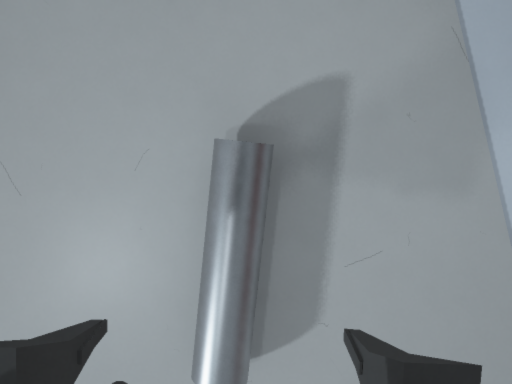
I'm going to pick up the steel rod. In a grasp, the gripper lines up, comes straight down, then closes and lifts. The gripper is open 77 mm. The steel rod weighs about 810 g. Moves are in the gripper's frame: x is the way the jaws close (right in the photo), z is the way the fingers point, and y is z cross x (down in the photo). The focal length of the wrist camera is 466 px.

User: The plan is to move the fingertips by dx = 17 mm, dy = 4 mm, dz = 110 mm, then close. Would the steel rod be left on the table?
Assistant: No

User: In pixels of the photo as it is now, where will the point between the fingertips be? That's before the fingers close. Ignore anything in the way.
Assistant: [268, 259]

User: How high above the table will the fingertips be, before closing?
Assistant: 8 mm
